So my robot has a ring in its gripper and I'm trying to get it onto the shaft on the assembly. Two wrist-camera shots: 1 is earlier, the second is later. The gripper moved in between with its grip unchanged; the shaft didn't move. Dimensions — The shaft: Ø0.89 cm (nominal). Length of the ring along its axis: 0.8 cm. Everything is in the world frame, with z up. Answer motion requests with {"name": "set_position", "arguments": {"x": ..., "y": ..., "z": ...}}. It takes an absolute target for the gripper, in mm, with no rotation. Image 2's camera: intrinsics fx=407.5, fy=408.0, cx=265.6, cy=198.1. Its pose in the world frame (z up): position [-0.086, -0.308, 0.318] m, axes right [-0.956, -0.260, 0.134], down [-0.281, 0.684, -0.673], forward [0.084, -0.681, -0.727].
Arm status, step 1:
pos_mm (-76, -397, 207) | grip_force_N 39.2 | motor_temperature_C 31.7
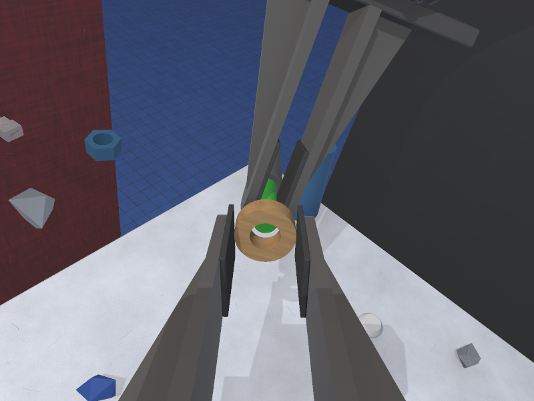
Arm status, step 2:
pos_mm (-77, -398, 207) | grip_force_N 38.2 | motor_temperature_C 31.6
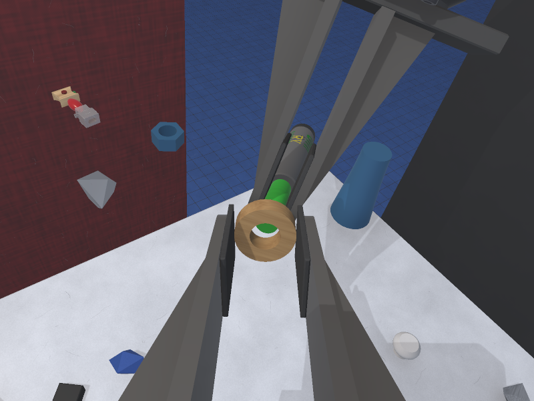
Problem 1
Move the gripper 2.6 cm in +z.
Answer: {"name": "set_position", "arguments": {"x": -77, "y": -398, "z": 233}}
